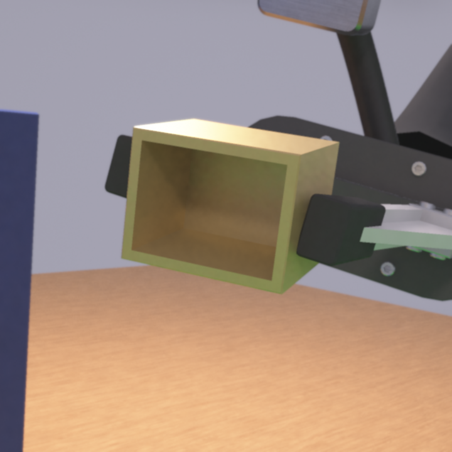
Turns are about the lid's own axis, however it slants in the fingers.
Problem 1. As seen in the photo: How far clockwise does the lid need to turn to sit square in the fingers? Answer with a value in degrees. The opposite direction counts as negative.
+6
